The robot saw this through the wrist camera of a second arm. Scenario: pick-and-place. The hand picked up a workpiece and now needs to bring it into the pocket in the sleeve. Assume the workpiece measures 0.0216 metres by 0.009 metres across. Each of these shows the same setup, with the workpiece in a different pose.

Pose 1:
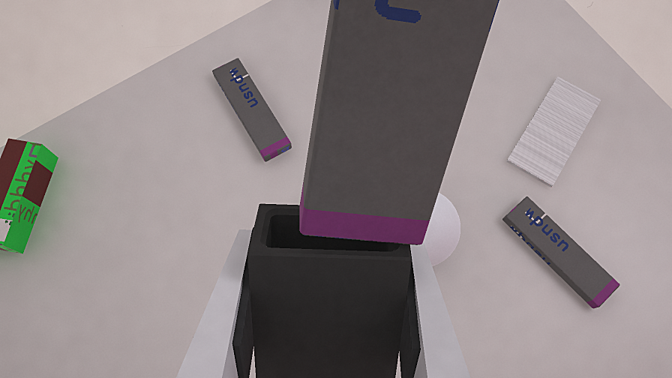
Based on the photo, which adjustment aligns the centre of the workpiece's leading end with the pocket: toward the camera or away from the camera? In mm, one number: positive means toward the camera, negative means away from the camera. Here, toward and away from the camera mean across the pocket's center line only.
-1.2
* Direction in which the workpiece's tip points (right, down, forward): [-0.16, 0.83, 0.54]
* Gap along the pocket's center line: 1.7 mm

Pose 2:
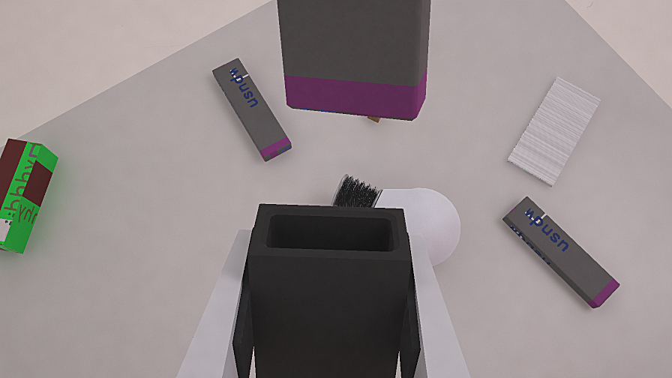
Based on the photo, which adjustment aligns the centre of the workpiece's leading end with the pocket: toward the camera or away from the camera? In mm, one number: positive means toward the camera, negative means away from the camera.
3.7
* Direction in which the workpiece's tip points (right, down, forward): [0.04, 0.84, 0.54]
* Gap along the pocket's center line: 22.9 mm

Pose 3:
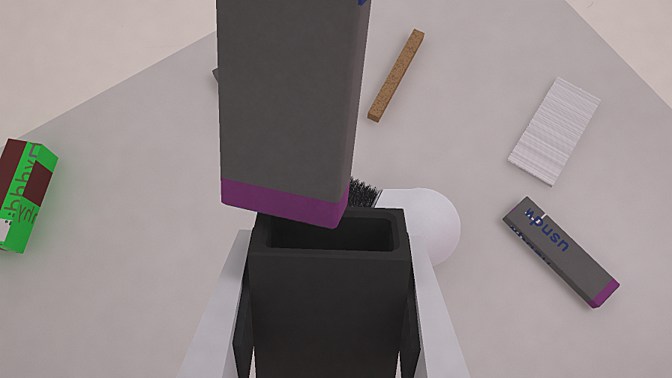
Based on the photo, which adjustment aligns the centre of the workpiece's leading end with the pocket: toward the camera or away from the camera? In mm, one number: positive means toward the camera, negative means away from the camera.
3.0
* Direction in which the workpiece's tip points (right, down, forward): [-0.09, 0.85, 0.53]
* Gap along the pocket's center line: 2.9 mm

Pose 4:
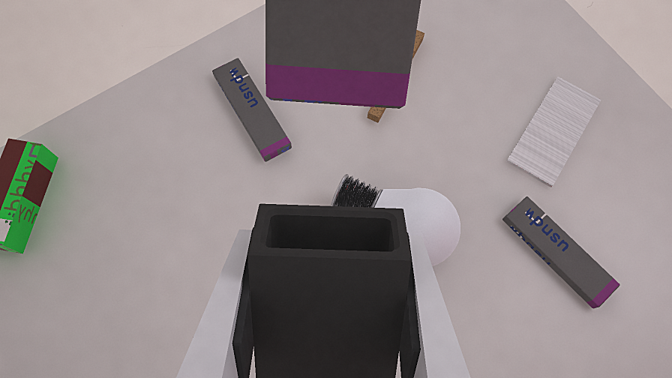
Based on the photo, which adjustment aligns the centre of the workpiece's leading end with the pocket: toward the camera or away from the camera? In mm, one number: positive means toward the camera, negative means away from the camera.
2.1
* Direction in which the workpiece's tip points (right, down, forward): [-0.07, 0.83, 0.55]
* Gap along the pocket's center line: 25.3 mm

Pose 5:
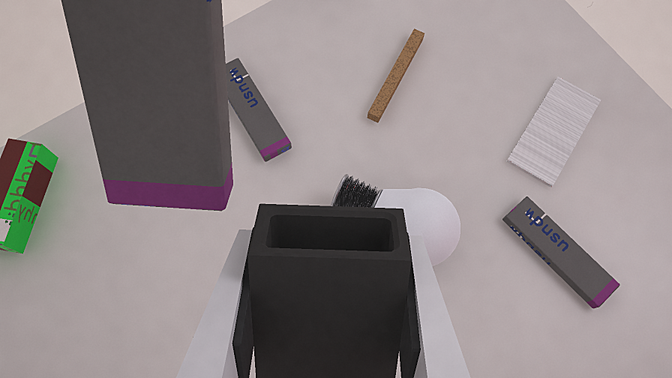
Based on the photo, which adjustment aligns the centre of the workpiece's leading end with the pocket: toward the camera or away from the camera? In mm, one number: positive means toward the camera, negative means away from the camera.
11.5
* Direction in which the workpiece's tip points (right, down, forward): [-0.06, 0.81, 0.58]
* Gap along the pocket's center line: 1.9 mm
